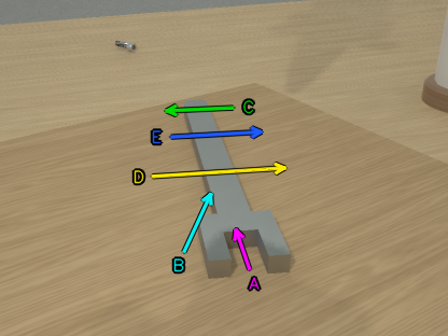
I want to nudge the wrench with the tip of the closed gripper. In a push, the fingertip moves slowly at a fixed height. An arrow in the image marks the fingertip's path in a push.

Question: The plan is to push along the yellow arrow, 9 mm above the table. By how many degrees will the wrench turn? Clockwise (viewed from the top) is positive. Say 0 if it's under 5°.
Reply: -23
